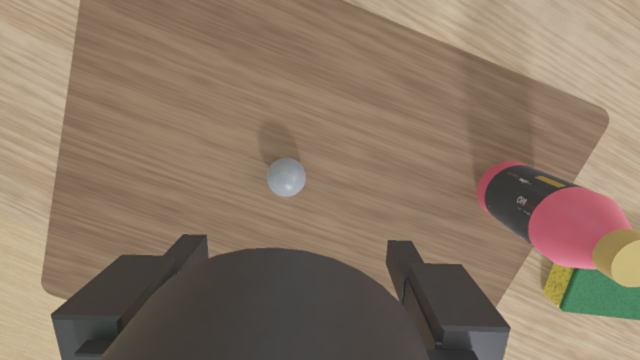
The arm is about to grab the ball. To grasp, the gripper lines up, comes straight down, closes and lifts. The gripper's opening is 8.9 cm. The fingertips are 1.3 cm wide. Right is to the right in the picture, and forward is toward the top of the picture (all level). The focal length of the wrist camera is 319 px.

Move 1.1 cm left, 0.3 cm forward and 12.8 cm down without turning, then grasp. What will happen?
It's held firmly, and lifts cleanly.

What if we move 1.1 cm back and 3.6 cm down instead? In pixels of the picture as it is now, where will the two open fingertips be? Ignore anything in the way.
(229, 235) and (374, 239)

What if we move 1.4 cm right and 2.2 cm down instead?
(246, 227) and (403, 232)

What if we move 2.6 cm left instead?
(156, 246) and (334, 251)

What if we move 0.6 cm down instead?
(211, 240) and (384, 245)

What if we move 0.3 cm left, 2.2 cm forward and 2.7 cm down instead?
(215, 187) and (374, 192)

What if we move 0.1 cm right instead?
(210, 246) and (389, 251)

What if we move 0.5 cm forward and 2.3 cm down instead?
(221, 219) and (379, 223)
